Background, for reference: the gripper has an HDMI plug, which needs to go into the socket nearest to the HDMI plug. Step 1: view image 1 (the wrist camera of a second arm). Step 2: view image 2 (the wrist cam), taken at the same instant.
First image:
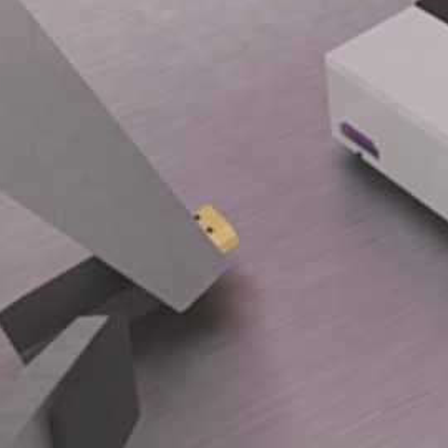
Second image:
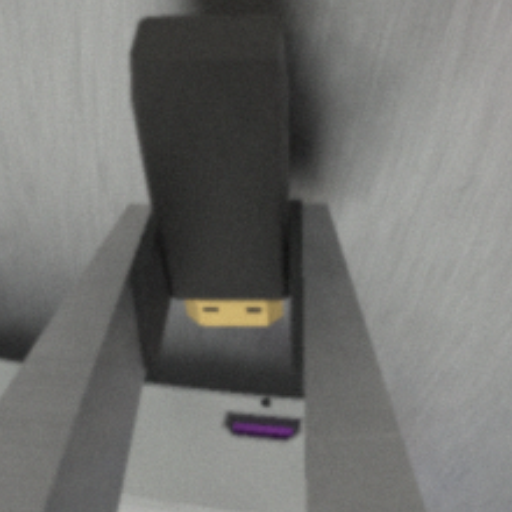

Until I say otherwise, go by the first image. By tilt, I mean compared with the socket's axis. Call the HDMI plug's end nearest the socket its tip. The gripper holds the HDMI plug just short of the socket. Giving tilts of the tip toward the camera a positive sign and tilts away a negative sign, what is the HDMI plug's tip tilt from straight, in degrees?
+5°
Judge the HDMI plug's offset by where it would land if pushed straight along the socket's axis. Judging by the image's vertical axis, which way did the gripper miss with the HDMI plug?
Up
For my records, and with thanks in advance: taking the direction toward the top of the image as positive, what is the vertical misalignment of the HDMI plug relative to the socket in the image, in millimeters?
+1.0 mm
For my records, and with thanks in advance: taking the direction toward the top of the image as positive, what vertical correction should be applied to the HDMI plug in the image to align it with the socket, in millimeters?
-1.0 mm
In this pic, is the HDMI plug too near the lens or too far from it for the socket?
Too far
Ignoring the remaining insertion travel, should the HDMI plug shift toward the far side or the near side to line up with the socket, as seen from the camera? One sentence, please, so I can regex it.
It should shift toward the near side.
